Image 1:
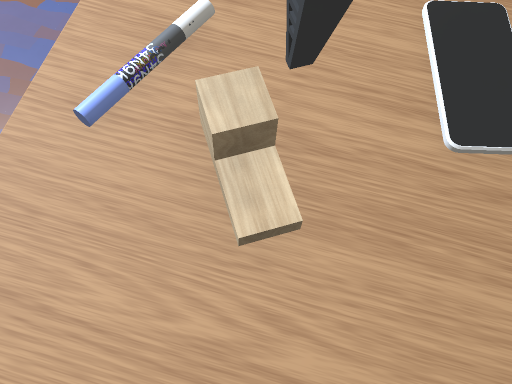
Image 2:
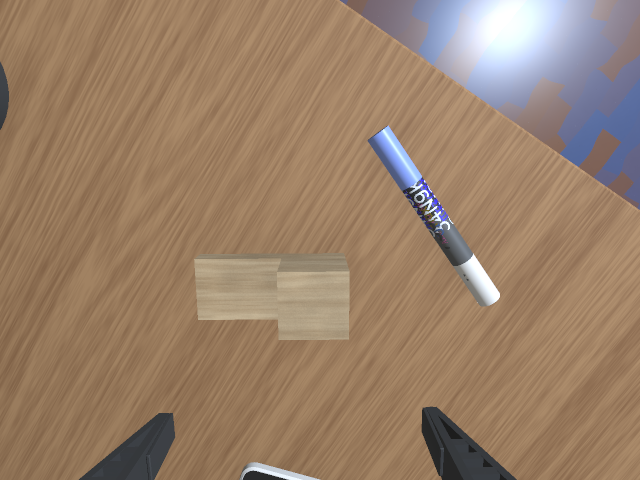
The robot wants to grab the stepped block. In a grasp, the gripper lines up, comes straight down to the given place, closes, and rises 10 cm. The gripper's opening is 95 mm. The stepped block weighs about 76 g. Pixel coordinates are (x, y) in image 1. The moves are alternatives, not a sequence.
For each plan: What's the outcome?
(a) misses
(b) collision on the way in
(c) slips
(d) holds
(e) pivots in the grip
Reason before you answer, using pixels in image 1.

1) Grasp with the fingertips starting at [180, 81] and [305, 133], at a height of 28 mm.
Way in: clear.
The fingers overlap it by 20 mm from their tips.
They meet a corner or a slope.
That's too steep for friction to hold.
Answer: c

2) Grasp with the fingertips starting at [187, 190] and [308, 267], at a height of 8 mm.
Way in: clear.
The fingers overlap it by 7 mm from their tips.
They meet a corner or a slope.
That's too steep for friction to hold.
Answer: c
